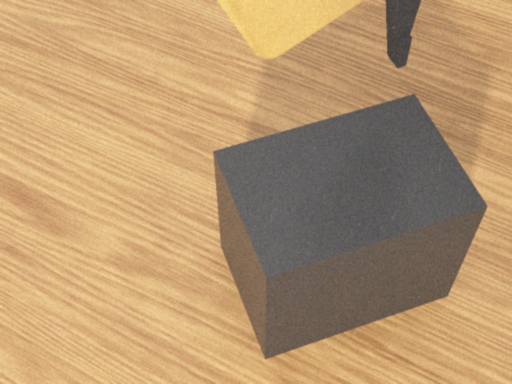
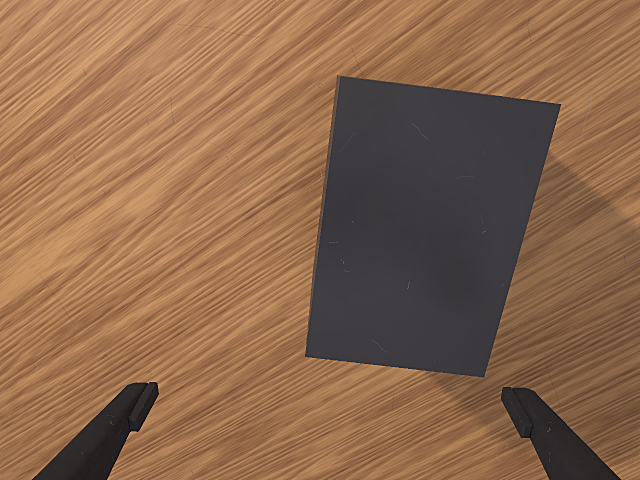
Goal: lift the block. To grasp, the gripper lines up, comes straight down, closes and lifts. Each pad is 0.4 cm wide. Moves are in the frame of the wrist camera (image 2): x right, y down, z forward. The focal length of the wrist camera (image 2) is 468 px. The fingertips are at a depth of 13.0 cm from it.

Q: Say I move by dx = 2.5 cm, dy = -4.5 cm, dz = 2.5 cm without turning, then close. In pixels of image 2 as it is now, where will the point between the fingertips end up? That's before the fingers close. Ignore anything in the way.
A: (403, 229)

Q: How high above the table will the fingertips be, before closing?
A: 6.4 cm

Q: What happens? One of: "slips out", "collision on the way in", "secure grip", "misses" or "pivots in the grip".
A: secure grip
